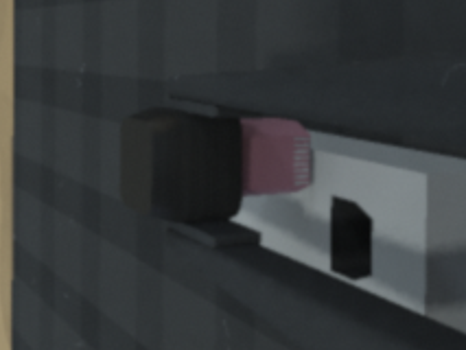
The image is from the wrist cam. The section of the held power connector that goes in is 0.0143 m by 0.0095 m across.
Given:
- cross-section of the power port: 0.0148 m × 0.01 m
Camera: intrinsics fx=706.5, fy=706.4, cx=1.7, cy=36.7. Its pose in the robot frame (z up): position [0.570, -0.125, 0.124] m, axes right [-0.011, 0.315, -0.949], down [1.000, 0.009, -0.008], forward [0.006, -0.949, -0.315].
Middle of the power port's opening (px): (350, 239)
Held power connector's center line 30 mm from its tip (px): (163, 163)
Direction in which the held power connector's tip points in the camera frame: [0.95, 0.01, 0.31]
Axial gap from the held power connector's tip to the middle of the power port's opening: 3 mm
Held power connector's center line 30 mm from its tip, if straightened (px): (163, 163)
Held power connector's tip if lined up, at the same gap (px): (339, 241)
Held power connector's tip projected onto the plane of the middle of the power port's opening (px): (304, 155)
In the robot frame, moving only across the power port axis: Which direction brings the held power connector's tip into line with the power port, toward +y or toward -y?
+y
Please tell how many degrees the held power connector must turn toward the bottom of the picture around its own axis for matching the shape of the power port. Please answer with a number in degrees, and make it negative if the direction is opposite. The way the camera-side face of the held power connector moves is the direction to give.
0
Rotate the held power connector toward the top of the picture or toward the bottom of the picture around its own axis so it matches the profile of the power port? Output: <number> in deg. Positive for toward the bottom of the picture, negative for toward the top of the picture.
0
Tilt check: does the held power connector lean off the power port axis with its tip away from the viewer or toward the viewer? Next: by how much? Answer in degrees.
0°
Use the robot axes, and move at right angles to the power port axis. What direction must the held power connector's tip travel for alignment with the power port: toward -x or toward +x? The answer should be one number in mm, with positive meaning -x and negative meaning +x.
-14
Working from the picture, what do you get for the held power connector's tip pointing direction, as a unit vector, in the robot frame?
[0.00, 0.00, -1.00]
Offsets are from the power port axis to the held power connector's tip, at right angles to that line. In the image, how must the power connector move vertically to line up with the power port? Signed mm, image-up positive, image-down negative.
-17 mm
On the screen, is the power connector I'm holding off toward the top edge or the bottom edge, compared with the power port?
top
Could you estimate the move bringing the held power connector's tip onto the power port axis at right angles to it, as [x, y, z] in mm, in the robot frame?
[13.7, 12.4, 0.0]
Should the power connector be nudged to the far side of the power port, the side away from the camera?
No
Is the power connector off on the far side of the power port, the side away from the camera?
Yes
